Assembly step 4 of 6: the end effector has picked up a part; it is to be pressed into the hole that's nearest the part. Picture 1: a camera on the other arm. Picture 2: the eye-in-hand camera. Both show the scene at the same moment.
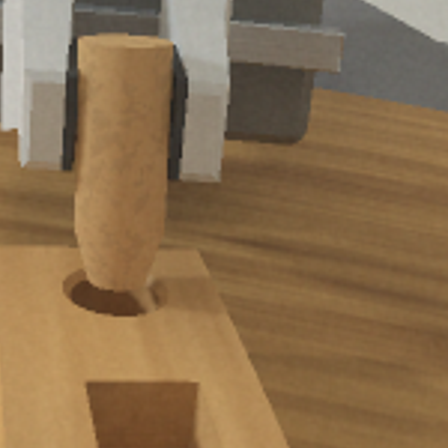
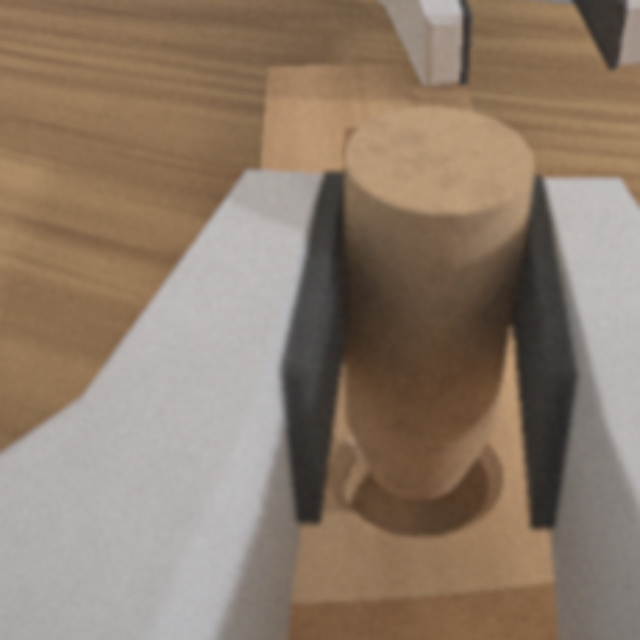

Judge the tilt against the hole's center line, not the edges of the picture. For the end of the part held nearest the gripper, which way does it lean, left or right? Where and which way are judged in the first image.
left
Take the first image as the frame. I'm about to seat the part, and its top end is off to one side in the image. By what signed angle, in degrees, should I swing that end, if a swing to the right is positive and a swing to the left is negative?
2°
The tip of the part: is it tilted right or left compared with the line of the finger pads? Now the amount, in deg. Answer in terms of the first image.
Right, 2°
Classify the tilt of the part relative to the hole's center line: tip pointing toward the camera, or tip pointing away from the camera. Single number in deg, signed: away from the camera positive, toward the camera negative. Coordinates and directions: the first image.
-6
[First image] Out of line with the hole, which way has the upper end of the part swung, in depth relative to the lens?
Away from the lens
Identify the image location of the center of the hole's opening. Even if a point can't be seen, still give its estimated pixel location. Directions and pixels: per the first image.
(115,289)
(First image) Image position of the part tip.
(116,280)
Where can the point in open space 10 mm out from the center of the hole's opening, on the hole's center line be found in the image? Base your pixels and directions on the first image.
(121,232)
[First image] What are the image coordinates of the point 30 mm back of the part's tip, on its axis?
(124,90)
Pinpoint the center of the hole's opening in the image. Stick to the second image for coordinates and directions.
(416,474)
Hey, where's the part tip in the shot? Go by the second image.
(416,463)
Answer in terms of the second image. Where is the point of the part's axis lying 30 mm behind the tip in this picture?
(434,234)
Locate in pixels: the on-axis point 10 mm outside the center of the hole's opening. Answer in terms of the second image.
(418,403)
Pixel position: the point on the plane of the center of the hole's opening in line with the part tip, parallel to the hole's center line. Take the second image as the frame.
(416,474)
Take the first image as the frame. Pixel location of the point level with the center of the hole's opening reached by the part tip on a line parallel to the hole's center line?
(115,289)
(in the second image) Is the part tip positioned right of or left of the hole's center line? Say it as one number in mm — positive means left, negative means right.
0.0
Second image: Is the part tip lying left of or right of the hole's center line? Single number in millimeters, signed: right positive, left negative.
0.0
